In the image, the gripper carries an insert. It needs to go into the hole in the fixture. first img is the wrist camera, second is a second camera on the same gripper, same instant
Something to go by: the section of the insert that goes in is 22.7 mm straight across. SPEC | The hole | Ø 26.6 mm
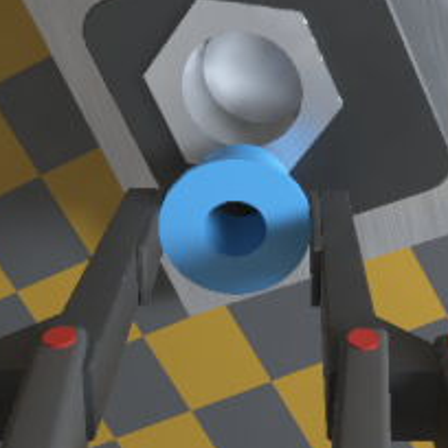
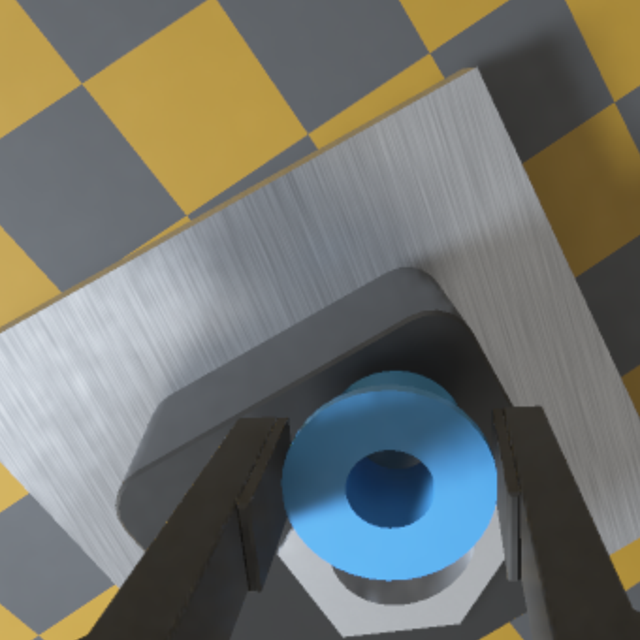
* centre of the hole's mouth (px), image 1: [241, 90]
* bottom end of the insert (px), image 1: [240, 191]
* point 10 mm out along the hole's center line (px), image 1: [230, 105]
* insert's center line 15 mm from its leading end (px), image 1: [236, 223]
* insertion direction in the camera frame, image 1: [0.14, -0.30, 0.95]
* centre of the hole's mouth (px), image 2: [404, 543]
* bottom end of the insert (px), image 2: [396, 434]
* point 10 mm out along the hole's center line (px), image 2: [412, 579]
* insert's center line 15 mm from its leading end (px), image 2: [391, 481]
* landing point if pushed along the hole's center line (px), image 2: [394, 429]
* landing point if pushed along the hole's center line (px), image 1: [243, 187]
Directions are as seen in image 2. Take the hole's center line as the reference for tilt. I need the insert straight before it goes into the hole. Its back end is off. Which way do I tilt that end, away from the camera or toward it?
Away from the camera.
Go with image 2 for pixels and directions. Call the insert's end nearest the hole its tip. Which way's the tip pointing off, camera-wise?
Away from the camera.
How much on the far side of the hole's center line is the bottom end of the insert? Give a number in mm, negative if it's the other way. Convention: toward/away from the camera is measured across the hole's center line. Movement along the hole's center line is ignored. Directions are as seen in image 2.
-23
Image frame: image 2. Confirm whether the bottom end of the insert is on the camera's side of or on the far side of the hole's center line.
camera's side
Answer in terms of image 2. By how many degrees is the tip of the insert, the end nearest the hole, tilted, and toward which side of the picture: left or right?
10° to the right
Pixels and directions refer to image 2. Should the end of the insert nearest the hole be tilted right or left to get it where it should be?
left
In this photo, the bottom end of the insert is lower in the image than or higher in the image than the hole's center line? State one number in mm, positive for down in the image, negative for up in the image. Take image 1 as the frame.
23
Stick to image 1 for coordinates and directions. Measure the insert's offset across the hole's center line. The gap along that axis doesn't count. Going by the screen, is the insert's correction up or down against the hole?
The correction is up on the screen.
